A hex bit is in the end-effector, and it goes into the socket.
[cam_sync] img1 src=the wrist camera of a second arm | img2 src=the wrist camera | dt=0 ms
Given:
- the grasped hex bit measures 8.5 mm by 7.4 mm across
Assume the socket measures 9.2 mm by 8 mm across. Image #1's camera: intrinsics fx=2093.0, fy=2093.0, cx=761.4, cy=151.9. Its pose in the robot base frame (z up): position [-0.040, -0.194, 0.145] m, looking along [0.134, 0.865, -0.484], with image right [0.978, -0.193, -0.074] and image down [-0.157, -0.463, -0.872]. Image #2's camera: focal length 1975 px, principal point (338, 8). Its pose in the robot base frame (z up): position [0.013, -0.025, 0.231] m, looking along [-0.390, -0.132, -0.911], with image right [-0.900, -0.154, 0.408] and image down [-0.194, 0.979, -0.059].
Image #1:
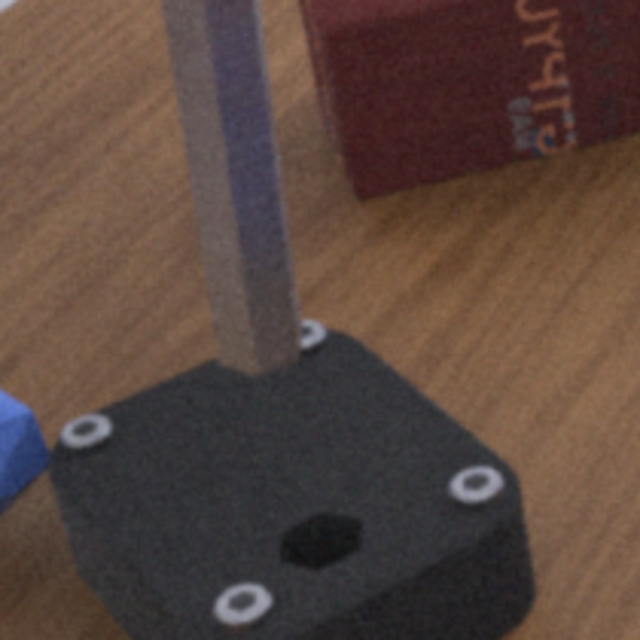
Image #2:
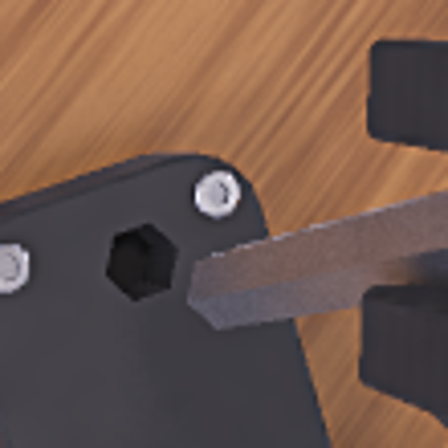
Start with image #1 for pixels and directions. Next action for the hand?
Tilt the hex bit's rear end 4 degrees left and 8 degrees away from the camera, pivoting on its tip. Move the hex bit 0.15 cm right and 0.15 cm towards the camera. Then guide it straight in.
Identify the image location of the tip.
(261, 350)
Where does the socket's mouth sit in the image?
(321, 540)
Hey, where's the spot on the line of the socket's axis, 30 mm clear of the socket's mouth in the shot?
(264, 286)
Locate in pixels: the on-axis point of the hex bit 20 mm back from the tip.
(237, 179)
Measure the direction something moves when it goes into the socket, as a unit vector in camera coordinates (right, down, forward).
[0.07, 0.87, 0.48]
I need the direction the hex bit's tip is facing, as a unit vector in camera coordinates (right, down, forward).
[-0.03, 0.82, 0.58]
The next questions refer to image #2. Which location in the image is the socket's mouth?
(142, 262)
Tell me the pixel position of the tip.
(222, 289)
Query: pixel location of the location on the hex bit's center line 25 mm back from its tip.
(303, 271)
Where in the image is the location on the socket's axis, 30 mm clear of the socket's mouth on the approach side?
(236, 279)
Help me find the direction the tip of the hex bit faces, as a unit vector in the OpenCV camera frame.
[-0.35, 0.20, 0.92]
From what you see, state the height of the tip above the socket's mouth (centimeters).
2.23
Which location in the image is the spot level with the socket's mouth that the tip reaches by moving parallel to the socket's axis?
(154, 275)
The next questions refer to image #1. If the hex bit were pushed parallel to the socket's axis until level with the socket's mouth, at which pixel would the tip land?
(304, 535)
